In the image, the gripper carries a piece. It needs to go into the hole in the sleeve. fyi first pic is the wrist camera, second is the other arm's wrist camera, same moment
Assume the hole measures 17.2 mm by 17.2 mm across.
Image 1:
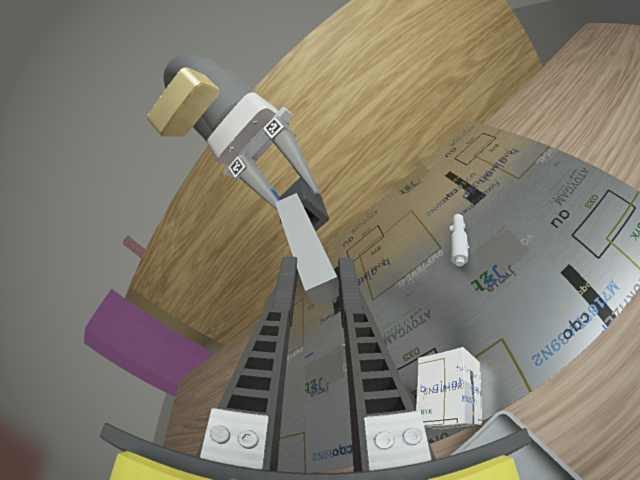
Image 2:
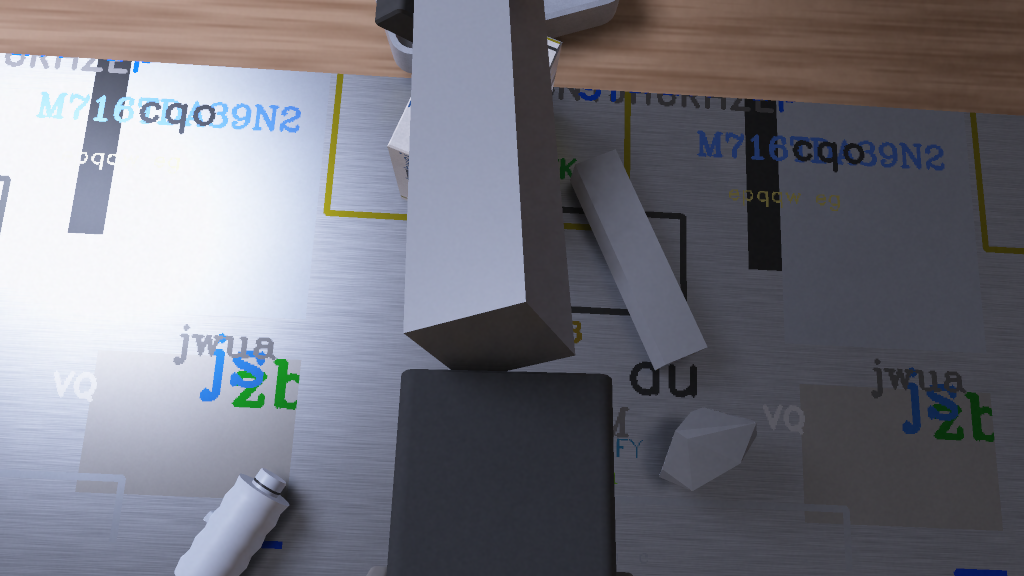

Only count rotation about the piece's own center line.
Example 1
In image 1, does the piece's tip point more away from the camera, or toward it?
Away
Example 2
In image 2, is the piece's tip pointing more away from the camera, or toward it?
Toward
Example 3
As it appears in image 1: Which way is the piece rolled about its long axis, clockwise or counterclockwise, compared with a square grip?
Counterclockwise
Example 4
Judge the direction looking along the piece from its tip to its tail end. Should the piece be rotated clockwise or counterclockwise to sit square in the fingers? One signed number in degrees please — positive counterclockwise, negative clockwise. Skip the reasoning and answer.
+18
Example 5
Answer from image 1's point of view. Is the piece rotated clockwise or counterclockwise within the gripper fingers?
Counterclockwise
